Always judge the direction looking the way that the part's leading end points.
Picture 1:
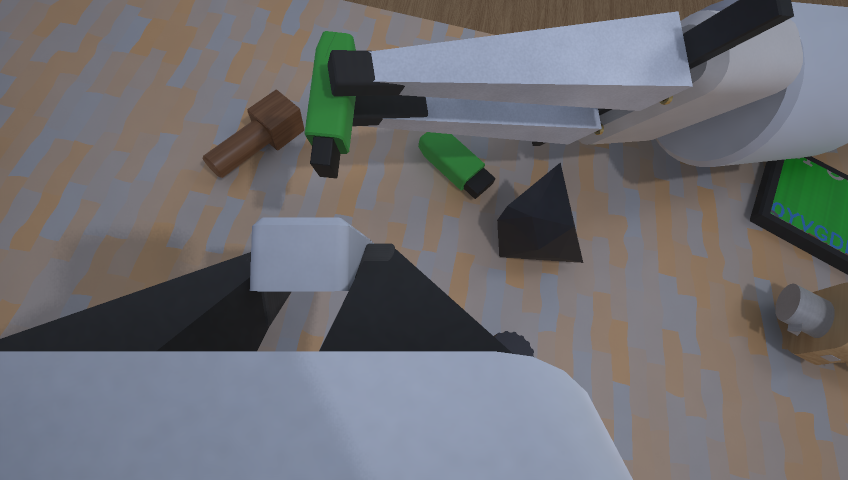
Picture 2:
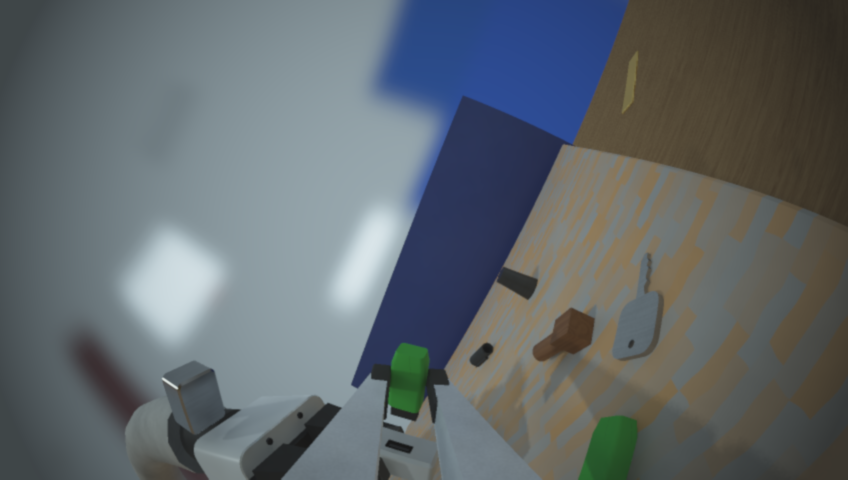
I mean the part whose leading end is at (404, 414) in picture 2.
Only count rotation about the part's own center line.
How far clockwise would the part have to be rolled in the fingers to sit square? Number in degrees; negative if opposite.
-17.2
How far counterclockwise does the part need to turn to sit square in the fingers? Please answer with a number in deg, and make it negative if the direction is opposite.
+17.2
